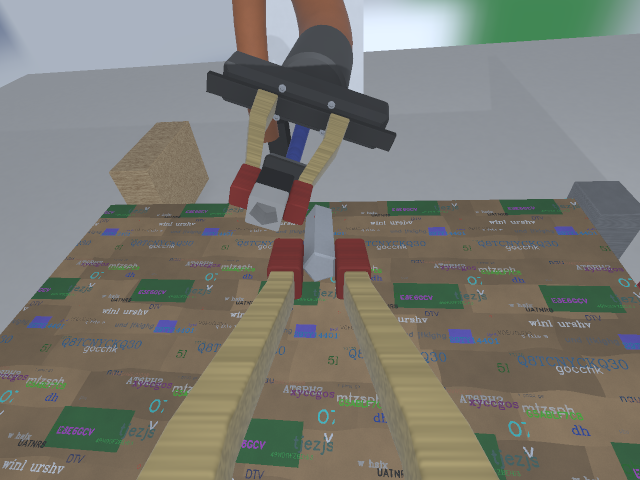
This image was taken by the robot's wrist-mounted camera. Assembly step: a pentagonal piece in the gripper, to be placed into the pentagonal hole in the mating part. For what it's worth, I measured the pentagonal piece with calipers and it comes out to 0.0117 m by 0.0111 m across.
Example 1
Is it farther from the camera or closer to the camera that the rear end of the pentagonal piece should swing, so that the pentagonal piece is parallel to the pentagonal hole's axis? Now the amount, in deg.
Farther, 19 degrees
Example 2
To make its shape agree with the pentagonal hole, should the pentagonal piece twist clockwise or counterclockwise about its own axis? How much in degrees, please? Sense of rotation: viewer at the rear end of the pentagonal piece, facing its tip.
0 degrees
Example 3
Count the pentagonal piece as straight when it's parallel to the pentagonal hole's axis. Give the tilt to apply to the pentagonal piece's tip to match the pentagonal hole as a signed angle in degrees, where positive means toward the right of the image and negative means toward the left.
+2°
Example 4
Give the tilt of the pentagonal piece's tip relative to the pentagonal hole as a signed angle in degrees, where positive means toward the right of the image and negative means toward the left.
-2°
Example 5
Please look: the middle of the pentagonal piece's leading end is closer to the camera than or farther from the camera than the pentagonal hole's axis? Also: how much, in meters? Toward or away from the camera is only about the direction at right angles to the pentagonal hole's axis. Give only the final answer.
Closer, 0.0097 m
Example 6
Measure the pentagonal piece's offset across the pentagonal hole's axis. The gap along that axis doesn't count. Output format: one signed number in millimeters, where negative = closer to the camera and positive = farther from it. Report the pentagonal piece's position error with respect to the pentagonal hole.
-9.7
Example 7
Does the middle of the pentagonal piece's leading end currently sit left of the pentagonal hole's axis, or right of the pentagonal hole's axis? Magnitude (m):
Right, 0.0242 m
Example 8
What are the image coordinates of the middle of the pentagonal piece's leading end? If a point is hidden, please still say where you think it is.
(320, 216)
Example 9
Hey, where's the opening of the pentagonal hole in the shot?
(264, 214)
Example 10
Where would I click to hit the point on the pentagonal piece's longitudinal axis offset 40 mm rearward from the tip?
(320, 262)
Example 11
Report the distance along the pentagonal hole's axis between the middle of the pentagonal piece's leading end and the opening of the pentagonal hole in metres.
0.0016 m
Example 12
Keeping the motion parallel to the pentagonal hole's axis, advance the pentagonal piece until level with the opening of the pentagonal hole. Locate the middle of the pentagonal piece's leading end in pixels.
(320, 214)
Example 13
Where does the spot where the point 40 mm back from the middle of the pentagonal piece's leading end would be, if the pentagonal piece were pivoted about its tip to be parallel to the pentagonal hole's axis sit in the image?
(305, 287)
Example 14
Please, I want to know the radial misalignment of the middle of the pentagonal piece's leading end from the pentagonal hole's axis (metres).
0.0261 m
